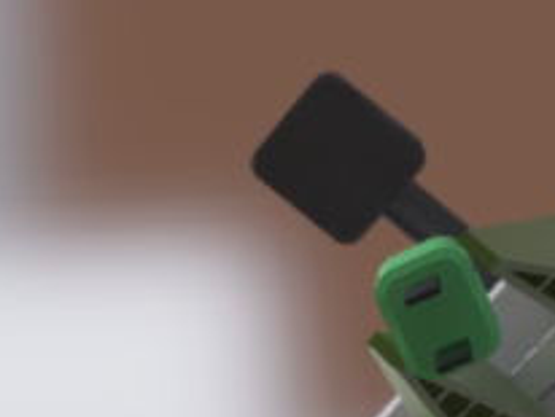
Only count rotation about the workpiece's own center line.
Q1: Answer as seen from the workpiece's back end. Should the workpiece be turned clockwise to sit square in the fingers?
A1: yes
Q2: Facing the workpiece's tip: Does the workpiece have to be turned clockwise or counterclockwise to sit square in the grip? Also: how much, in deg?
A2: 25° counterclockwise
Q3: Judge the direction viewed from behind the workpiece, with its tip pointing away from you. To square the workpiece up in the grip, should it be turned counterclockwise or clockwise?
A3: clockwise
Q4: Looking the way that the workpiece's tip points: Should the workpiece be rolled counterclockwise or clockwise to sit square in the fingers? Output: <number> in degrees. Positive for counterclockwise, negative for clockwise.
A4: -25
